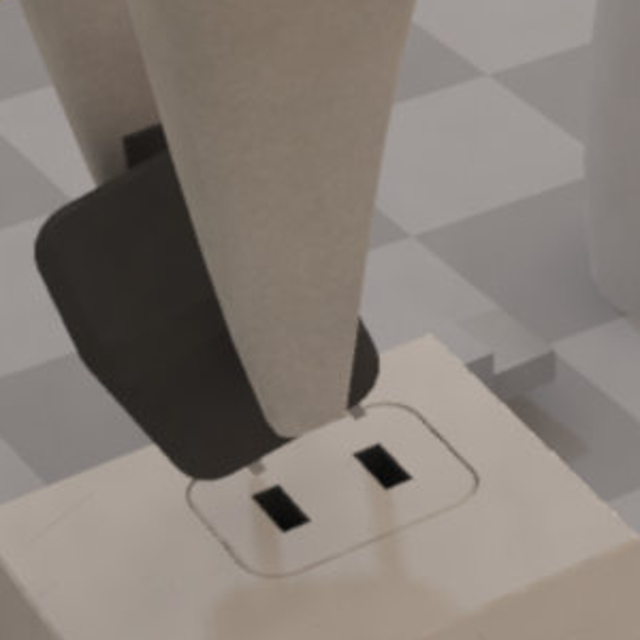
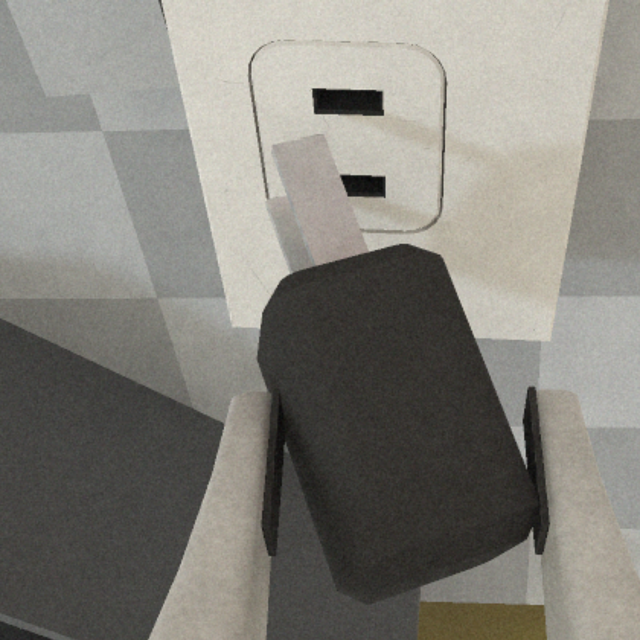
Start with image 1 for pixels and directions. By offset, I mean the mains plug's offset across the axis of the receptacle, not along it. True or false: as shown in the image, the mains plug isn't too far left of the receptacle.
False
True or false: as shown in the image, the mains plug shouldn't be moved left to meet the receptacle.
True
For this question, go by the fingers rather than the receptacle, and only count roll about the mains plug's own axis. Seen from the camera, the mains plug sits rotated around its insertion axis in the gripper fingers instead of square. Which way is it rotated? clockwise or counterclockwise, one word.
clockwise
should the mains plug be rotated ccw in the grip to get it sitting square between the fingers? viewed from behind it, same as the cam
yes
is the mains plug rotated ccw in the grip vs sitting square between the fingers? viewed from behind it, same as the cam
no
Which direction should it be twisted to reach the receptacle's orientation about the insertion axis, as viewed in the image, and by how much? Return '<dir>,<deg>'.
counterclockwise,8
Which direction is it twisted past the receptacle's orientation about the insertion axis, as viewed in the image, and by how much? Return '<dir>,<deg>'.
clockwise,8
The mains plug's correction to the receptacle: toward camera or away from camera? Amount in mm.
Toward camera, 6 mm.
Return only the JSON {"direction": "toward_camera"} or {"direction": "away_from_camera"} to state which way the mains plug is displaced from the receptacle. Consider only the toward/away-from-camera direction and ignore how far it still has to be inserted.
{"direction": "away_from_camera"}
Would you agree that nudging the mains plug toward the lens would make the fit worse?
No
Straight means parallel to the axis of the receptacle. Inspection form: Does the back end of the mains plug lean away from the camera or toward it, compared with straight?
The back end leans 31° toward the camera.
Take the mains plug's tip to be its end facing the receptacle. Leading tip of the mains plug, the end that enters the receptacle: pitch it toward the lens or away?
Toward the lens
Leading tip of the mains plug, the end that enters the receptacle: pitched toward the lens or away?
Away
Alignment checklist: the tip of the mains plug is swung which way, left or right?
right
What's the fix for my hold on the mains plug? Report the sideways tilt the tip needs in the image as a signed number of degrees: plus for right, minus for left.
-12°
